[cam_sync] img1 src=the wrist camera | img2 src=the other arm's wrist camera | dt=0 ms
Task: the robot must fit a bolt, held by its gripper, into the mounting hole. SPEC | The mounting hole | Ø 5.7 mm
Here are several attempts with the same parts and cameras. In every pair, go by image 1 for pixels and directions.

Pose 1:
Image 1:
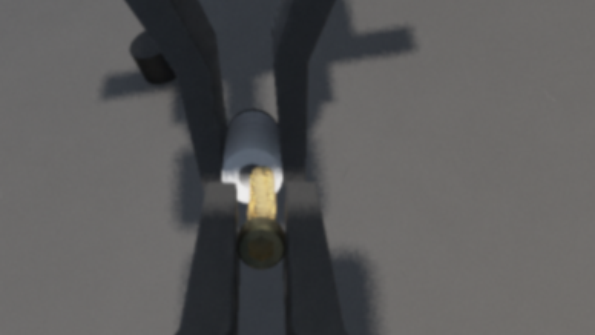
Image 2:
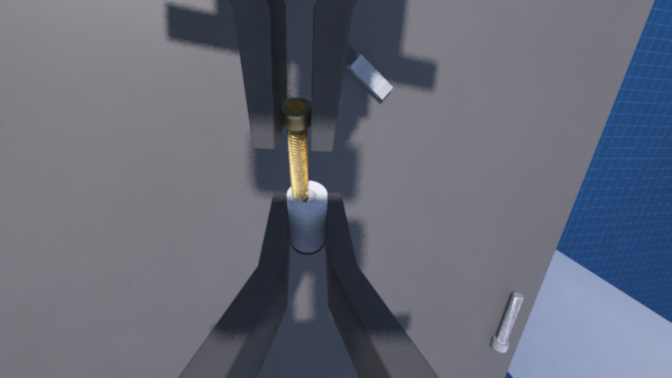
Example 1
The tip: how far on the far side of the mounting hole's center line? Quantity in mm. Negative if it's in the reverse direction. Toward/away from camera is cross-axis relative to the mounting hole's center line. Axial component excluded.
0
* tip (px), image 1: (262, 176)
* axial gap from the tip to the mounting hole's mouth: 0 mm

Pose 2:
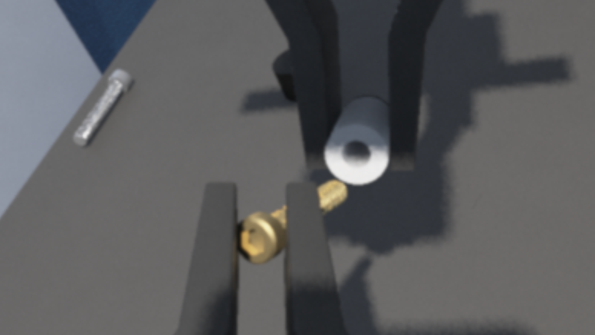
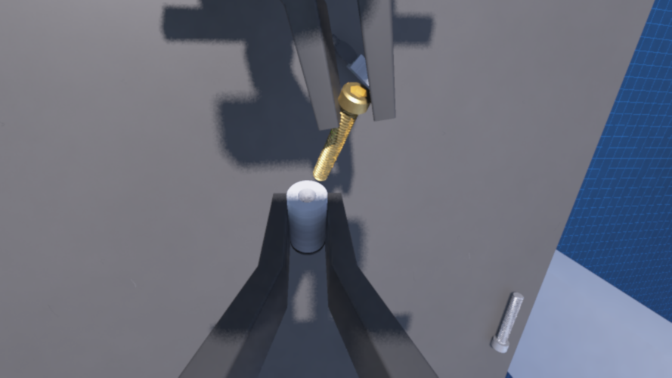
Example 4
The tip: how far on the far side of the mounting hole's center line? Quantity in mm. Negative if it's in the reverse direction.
+8
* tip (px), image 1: (335, 192)
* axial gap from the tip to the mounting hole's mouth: 1 mm

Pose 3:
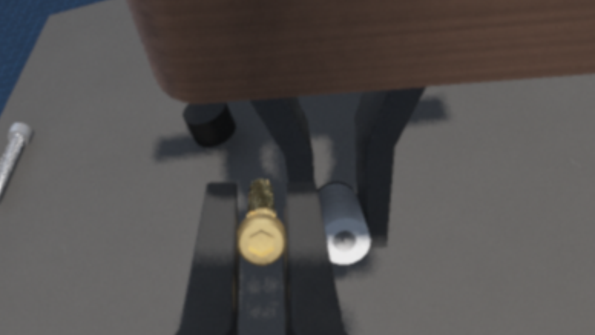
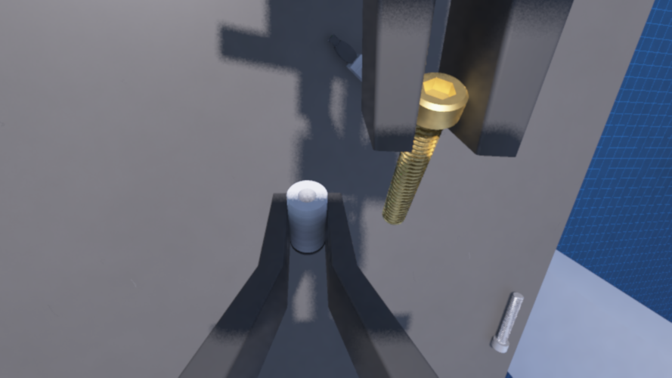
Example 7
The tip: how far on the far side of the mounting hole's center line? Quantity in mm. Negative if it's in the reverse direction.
-24
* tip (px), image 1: (261, 190)
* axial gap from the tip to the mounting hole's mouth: 19 mm

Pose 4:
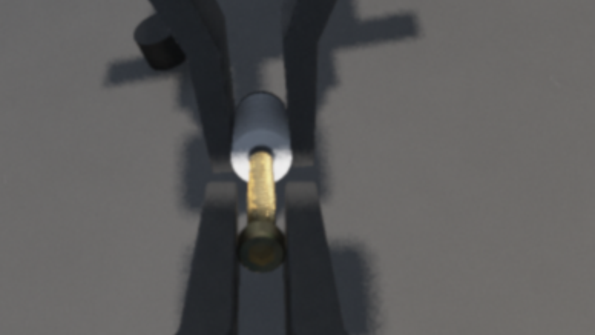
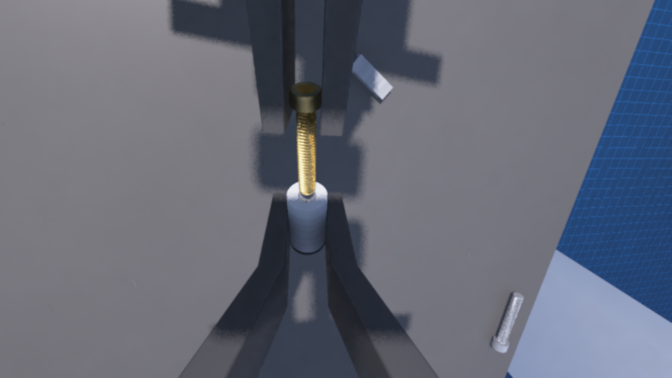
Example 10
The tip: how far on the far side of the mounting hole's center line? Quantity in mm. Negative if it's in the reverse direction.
0
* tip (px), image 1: (261, 163)
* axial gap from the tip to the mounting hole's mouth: 3 mm
